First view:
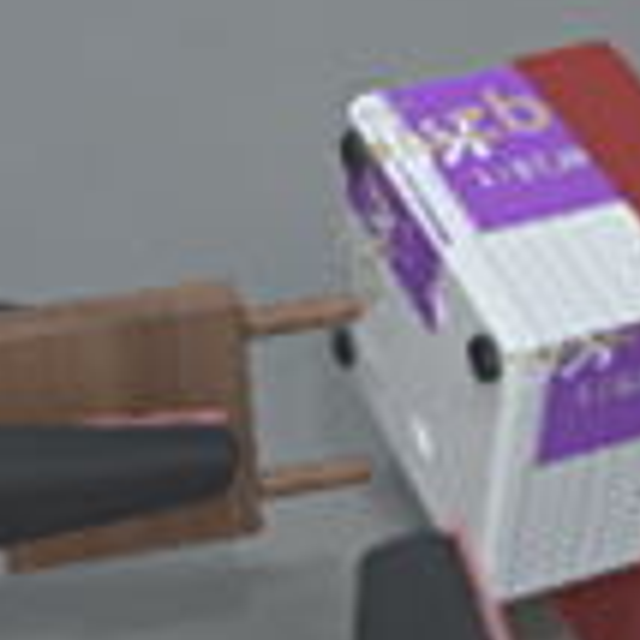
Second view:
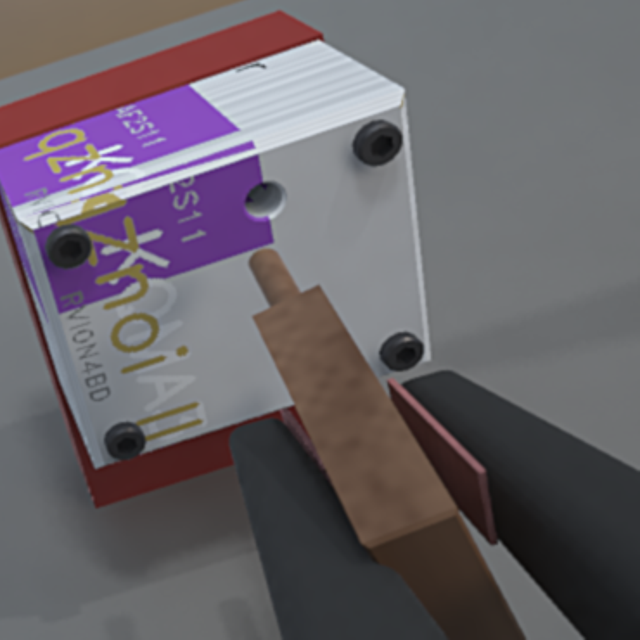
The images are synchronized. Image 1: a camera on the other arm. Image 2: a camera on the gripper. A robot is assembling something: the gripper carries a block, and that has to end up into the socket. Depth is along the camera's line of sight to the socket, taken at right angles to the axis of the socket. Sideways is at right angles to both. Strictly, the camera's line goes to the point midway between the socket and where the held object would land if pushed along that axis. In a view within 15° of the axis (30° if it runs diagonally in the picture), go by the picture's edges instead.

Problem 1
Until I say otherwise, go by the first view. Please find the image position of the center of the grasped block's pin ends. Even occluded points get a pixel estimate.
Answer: (362, 388)
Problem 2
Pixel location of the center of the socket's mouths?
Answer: (430, 367)
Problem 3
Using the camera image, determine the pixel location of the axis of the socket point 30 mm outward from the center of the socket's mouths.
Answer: (218, 418)
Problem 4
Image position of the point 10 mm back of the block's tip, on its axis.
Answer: (290, 401)
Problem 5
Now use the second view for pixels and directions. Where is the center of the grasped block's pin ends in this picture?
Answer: (299, 322)
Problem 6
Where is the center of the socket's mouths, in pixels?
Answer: (277, 274)
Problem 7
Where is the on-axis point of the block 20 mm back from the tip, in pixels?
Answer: (352, 420)
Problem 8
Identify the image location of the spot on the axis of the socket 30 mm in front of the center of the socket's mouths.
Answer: (387, 395)
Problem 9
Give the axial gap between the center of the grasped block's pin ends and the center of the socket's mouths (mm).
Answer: 9
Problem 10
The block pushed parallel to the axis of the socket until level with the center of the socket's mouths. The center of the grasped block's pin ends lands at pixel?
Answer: (271, 290)
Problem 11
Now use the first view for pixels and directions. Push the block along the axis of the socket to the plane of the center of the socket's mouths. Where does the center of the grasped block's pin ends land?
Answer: (425, 373)
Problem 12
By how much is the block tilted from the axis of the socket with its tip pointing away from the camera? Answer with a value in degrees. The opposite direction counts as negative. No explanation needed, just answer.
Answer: -6.8
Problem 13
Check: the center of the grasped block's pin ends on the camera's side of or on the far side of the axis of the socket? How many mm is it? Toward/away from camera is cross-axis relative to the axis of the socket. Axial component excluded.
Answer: 3 mm to the far side
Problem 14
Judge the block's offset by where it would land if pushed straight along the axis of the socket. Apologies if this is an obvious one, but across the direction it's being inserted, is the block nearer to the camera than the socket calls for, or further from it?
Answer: further
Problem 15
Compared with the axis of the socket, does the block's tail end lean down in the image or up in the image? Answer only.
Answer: up
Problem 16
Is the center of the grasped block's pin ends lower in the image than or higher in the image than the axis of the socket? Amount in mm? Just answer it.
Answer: 1 mm lower
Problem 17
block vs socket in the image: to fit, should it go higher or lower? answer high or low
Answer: high
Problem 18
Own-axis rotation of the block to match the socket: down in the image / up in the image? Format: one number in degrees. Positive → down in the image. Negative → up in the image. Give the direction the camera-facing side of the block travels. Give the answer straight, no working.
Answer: +15.4
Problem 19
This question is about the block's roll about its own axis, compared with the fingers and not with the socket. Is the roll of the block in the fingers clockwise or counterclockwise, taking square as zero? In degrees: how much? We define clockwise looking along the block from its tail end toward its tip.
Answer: 15.4° counterclockwise
